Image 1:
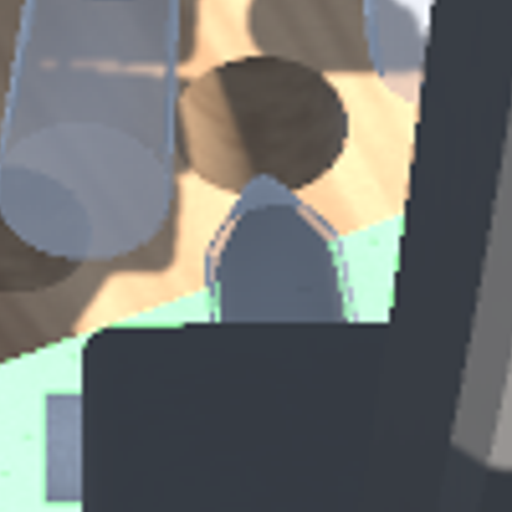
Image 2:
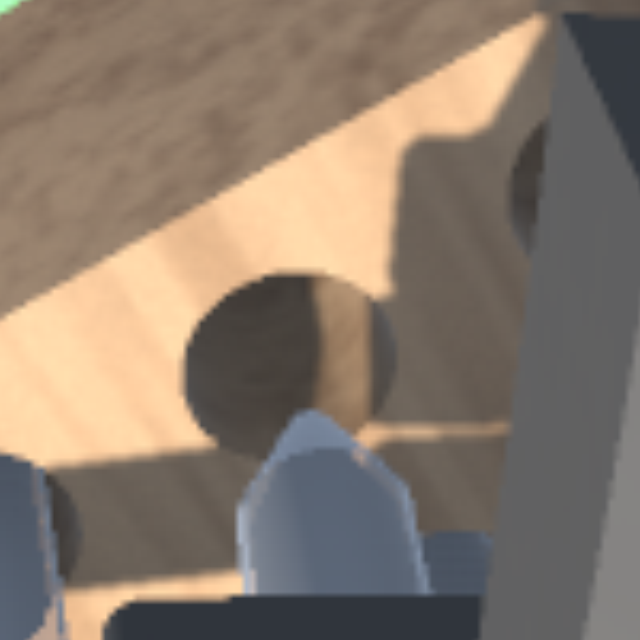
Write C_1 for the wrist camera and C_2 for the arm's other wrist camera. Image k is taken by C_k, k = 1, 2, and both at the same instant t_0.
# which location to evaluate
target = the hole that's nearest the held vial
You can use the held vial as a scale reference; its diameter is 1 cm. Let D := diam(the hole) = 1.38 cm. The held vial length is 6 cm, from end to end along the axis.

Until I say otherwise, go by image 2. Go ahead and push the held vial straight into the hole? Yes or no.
No. Swing the held vial's back end 6° to the right and 2° toward the viewer, pivoting on its tip. Then slide it straight in.
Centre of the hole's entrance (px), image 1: (260, 128)
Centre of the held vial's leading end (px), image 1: (262, 188)
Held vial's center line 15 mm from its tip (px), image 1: (283, 316)
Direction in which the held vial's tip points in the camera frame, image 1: [0.00, -0.54, 0.84]
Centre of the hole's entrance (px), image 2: (290, 368)
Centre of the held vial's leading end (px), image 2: (310, 428)
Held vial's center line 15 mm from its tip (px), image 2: (335, 588)
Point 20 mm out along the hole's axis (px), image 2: (352, 549)
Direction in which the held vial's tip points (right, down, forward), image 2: [0.00, -0.54, 0.84]
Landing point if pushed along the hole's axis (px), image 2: (289, 367)
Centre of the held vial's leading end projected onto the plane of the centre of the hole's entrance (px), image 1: (261, 129)
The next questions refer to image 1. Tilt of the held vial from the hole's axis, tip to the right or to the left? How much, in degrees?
Left, 5°
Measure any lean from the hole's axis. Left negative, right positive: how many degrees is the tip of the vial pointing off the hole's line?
-5°
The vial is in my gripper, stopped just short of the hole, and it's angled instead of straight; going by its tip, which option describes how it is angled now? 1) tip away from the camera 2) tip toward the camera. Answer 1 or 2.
1
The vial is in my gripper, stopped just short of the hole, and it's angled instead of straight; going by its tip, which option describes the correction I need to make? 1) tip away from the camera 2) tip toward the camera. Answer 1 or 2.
2
